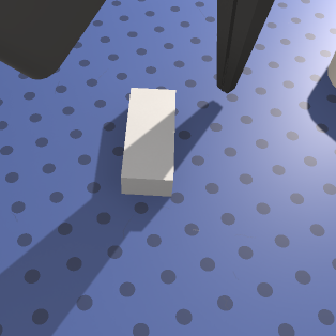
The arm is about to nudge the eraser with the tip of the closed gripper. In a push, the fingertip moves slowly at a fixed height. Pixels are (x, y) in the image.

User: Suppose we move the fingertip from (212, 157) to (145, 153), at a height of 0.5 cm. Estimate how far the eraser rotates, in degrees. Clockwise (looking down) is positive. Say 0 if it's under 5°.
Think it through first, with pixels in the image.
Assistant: In the image, it goes mostly left.
The center of mass is at (150, 139).
The push's line passes below the center of mass.
Pushing left, below the center of mass, turns it clockwise.
Answer: 30
